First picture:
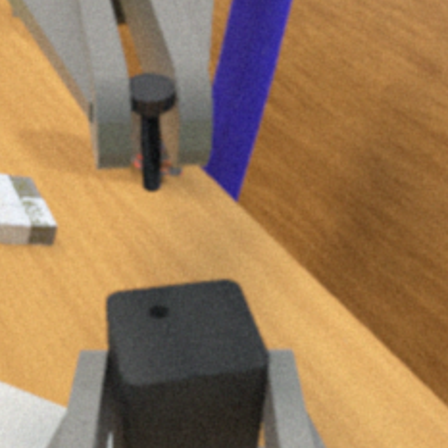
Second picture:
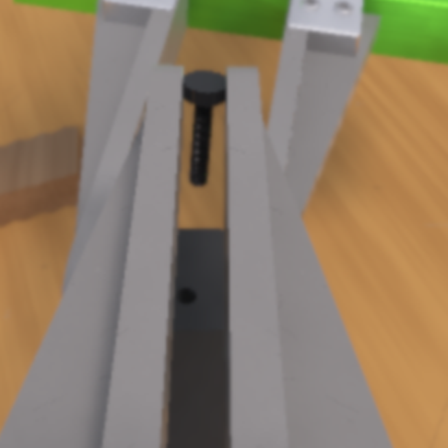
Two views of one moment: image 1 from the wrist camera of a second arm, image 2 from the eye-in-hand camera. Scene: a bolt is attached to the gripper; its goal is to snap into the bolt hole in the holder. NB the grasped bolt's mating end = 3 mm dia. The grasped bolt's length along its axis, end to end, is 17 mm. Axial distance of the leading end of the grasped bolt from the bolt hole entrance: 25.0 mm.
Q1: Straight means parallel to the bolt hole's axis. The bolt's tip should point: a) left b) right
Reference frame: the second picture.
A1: b

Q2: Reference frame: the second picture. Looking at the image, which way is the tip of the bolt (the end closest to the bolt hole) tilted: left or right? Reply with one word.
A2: left

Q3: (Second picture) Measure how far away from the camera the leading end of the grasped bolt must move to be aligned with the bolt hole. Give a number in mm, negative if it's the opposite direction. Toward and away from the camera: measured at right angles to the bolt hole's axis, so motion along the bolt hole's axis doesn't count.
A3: +0.3

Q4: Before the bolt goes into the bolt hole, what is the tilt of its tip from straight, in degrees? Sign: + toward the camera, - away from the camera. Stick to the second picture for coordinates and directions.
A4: +7°

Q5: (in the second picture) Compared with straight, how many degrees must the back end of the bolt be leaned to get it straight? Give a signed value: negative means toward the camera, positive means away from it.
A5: -7°
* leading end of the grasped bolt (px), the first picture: (151, 186)
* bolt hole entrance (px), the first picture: (159, 312)
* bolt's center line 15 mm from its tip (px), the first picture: (150, 102)
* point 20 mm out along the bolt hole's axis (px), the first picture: (160, 214)
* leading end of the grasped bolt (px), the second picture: (198, 181)
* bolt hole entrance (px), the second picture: (186, 295)
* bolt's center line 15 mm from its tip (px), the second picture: (204, 95)
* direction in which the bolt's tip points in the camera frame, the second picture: [-0.09, 0.92, 0.39]
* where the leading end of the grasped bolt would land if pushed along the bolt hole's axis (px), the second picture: (194, 297)
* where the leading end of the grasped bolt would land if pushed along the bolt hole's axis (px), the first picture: (151, 311)

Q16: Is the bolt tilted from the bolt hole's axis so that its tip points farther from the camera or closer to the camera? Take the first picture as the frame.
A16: farther

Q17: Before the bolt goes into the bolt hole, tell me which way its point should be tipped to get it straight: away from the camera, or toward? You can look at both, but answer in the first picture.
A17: Toward

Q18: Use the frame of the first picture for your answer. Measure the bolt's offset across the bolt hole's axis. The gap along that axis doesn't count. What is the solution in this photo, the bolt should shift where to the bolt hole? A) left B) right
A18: B

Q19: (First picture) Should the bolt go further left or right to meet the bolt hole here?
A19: right
